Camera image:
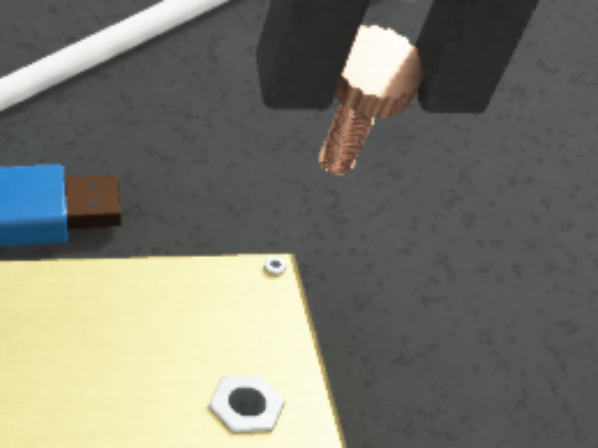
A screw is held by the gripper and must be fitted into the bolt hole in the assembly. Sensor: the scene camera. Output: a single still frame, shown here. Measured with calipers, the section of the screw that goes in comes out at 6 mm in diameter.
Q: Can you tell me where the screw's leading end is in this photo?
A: (335, 161)

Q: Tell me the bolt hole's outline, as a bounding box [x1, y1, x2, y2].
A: [227, 386, 266, 417]

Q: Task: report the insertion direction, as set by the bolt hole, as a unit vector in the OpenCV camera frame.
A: [-0.14, 0.65, 0.75]

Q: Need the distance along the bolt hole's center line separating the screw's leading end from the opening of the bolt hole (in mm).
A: 62.7

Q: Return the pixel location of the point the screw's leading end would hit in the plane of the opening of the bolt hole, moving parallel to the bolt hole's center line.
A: (269, 401)

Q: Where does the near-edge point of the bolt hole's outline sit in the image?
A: (243, 416)

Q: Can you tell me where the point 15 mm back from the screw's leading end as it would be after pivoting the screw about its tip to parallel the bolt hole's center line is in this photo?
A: (354, 92)

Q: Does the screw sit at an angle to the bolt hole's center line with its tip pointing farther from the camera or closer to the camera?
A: farther

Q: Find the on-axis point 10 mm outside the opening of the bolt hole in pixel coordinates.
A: (256, 367)

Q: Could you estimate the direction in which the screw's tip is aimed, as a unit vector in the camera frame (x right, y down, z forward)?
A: [-0.20, 0.52, 0.83]

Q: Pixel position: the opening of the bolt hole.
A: (247, 401)

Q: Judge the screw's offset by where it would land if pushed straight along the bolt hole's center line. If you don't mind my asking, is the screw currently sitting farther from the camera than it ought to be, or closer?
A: farther

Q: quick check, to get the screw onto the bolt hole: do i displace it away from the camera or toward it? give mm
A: toward the camera, 1.6 mm
